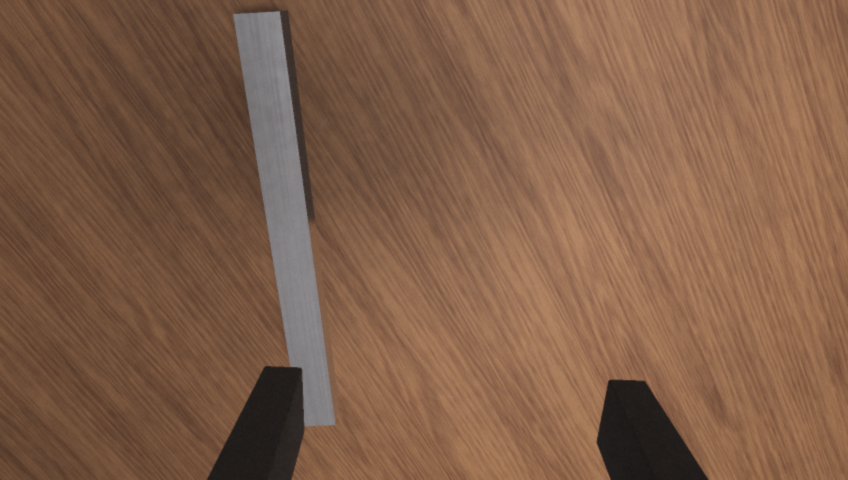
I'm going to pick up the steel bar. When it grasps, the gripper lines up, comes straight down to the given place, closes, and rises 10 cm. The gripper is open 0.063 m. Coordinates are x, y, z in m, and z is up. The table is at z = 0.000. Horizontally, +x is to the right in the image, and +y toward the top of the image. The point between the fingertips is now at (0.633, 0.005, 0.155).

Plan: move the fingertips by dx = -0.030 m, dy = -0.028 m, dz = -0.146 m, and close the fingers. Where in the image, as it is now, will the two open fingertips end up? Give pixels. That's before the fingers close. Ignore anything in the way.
(300, 246) and (440, 252)

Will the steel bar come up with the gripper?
No.
